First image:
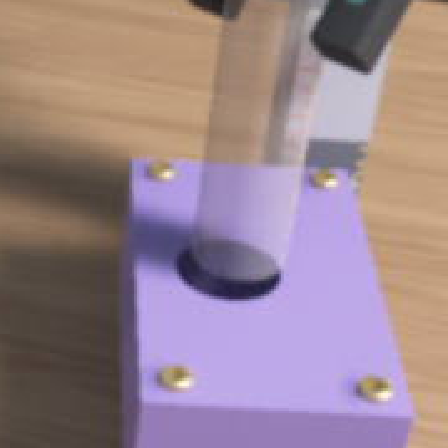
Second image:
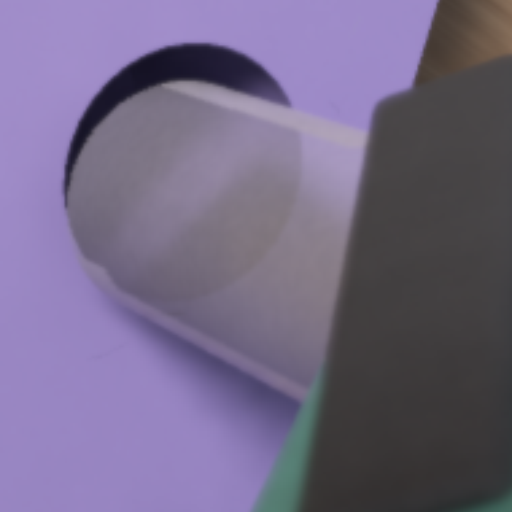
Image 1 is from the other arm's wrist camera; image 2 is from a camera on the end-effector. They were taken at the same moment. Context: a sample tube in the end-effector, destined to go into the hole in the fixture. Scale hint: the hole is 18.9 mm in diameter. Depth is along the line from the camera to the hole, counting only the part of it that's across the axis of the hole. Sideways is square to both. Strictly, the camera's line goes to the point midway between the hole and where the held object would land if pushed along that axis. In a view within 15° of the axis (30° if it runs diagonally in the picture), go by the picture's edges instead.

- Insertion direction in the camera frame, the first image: [-0.03, 0.78, 0.62]
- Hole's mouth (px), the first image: (228, 269)
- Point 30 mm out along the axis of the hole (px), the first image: (251, 120)
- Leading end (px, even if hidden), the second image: (171, 194)
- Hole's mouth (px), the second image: (188, 172)
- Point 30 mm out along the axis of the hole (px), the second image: (423, 262)
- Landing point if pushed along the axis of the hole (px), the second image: (162, 190)
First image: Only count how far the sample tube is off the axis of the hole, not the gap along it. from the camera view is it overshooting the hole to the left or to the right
to the right
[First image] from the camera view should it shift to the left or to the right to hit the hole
to the left
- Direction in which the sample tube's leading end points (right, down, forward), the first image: [-0.03, 0.78, 0.62]
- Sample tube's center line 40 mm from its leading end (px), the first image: (270, 52)
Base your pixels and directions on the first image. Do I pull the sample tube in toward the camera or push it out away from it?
Pull it in toward the camera, 2 mm.
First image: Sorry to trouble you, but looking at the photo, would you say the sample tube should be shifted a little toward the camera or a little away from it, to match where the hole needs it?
toward
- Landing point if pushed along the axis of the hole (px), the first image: (236, 264)
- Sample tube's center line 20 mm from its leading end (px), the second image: (318, 256)
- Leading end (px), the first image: (237, 258)
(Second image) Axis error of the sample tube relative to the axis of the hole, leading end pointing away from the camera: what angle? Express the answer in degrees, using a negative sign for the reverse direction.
0
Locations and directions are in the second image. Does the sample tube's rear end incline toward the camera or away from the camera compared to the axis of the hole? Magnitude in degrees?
0°
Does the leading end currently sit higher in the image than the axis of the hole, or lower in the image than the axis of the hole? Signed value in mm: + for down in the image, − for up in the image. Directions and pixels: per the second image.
2
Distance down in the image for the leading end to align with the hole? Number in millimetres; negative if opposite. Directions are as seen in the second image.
-2
